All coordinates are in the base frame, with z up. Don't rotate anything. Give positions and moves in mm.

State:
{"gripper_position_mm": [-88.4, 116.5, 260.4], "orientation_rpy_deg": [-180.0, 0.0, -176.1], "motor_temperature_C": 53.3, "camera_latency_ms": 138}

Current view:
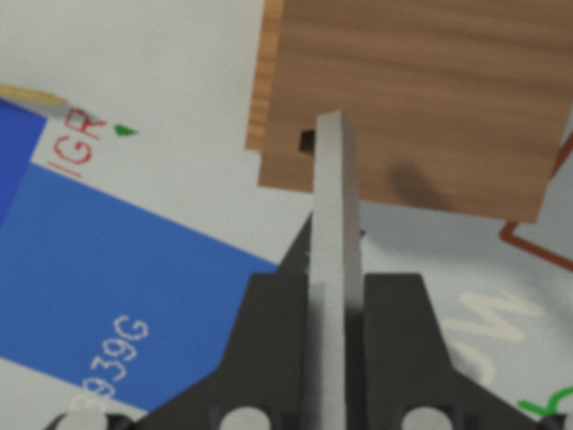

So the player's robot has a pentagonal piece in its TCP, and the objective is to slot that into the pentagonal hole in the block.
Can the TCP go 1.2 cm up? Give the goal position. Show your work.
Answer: Now at [-88.4, 116.5, 260.4]
Move by [0.0, 0.0, 12.0]
x: -88.4 + 0.0 = -88.4
y: 116.5 + 0.0 = 116.5
z: 260.4 + 12.0 = 272.4
Final answer: [-88.4, 116.5, 272.4]
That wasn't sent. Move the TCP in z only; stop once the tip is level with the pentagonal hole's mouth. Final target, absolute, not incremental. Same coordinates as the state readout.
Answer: [-88.4, 116.5, 248.7]
